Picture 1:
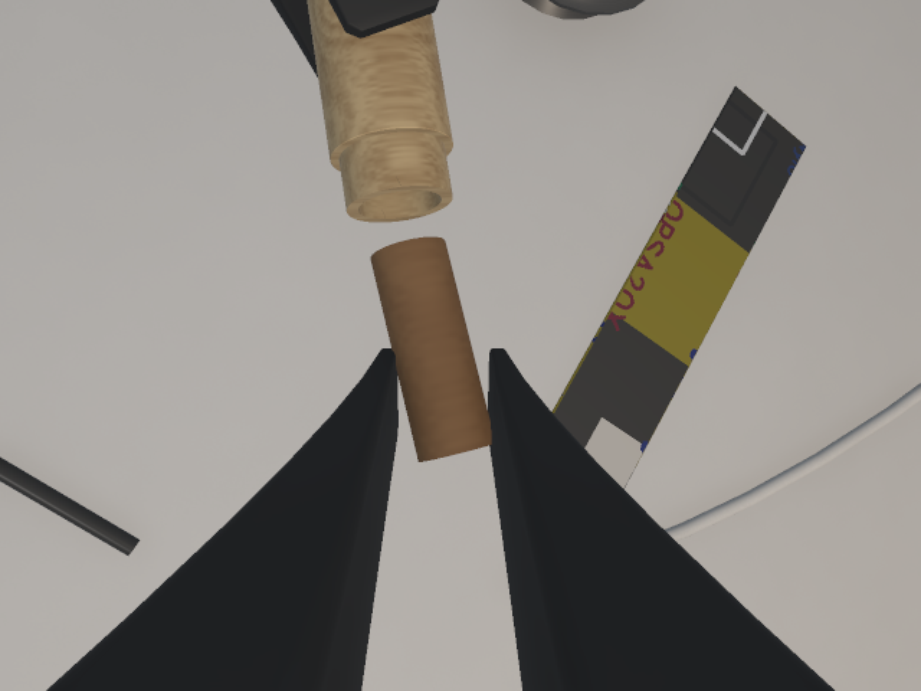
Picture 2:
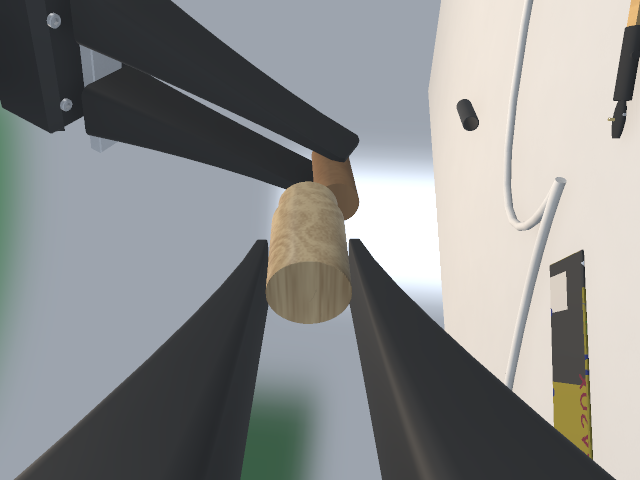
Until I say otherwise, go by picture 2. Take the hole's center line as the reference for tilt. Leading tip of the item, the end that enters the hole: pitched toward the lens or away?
Toward the lens
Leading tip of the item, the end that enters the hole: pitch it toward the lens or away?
Away
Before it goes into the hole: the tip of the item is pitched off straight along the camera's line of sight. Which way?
Toward the lens
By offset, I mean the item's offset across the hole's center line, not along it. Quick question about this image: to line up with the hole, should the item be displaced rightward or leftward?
It should be displaced leftward.
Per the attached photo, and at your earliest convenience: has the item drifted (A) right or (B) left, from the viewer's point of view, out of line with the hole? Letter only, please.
A
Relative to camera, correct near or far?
Near
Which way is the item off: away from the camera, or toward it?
away
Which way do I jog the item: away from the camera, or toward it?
toward
